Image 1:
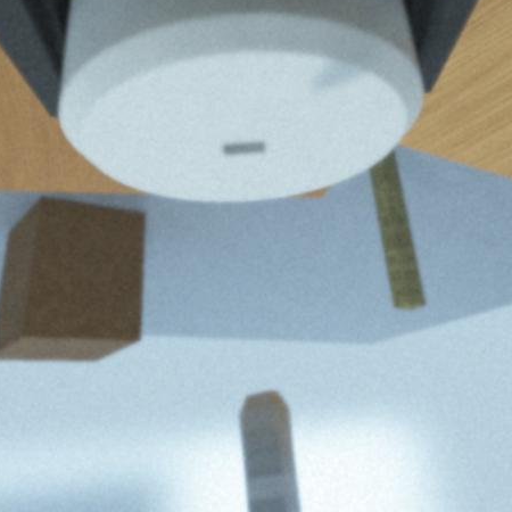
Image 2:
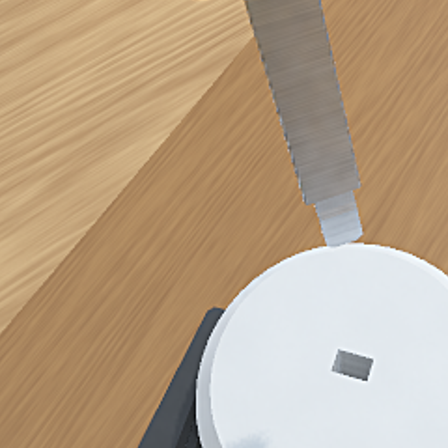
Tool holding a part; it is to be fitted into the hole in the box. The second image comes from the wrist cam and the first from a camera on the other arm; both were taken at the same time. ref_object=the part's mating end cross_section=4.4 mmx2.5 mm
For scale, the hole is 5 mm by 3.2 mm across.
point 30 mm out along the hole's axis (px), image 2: [332, 245]

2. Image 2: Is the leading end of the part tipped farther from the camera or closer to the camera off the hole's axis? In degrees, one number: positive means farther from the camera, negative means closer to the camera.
+1

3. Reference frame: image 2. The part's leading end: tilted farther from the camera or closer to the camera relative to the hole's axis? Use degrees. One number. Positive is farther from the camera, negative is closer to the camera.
+1

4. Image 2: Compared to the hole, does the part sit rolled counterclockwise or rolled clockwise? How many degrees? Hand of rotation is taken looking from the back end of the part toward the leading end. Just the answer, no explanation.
34° counterclockwise
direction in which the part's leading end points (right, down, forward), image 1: [-0.13, -0.84, 0.53]
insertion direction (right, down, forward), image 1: [-0.09, -0.86, 0.50]
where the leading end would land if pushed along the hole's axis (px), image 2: [358, 339]
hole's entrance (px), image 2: [352, 365]
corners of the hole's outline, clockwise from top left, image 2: [338, 349], [373, 359], [367, 381], [331, 371]
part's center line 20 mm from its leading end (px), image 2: [318, 139]
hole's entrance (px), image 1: [244, 148]

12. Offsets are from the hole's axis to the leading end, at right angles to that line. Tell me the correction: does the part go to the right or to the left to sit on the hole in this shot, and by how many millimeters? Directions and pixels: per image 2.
To the left, 1 millimeter

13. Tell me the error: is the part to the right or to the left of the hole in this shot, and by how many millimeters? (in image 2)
To the right, 1 millimeter
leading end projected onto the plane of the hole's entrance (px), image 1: [247, 161]
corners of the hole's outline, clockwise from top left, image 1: [222, 143], [265, 140], [265, 152], [223, 155]

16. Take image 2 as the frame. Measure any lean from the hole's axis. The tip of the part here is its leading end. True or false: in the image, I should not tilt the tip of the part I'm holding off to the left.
False

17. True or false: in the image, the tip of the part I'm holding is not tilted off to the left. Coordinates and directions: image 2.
True
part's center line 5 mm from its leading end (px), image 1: [268, 449]
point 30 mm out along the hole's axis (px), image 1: [262, 441]
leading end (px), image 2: [343, 238]

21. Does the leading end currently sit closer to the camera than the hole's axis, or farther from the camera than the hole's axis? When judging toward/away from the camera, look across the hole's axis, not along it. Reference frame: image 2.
farther

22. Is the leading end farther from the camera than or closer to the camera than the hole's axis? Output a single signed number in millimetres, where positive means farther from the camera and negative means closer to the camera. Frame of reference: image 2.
+3
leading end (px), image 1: [262, 393]
